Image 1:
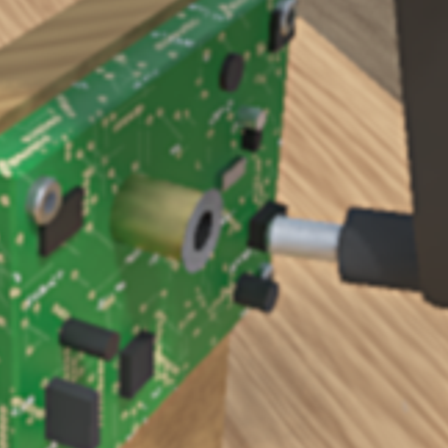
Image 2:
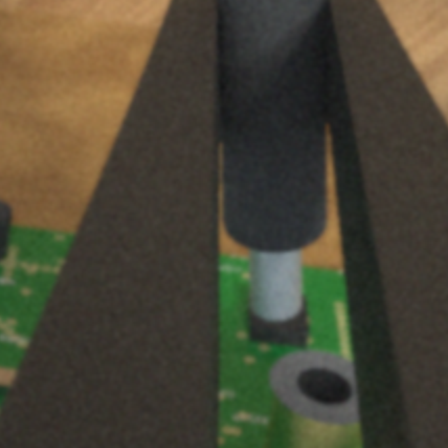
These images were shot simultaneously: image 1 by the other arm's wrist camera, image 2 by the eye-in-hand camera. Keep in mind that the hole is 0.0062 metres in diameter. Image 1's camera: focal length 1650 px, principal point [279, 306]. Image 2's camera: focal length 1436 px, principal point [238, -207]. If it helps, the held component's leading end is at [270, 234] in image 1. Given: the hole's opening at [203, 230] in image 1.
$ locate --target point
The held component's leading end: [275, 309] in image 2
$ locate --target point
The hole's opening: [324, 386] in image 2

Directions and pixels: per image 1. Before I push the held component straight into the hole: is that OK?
Not yet. Swing the held component's rear end 9 degrees down in the image and 7 degrees toward the camera, pivoting on its tip. Move the held component 2.2 mm down in the image and 6.3 mm toward the camera. Then slide it straight in.
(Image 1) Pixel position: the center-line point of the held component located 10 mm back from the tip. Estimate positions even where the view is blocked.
[339, 243]
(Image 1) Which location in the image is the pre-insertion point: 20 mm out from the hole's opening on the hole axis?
[334, 270]
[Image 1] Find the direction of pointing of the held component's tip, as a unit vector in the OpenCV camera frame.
[-0.97, -0.13, 0.22]
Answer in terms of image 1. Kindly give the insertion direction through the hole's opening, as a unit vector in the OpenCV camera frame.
[-0.90, -0.28, 0.32]
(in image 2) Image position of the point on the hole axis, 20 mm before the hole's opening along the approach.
[359, 219]
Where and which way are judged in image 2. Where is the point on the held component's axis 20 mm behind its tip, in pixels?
[274, 145]
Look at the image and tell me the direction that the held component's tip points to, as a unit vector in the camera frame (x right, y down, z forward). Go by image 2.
[0.02, 0.95, 0.32]
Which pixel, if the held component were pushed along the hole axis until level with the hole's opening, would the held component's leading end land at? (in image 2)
[264, 369]
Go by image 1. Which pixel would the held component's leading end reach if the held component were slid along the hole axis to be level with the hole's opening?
[223, 221]
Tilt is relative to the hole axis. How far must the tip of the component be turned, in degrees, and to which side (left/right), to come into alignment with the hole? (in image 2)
10 degrees, left
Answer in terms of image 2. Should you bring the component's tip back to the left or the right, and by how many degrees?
The left, 10°
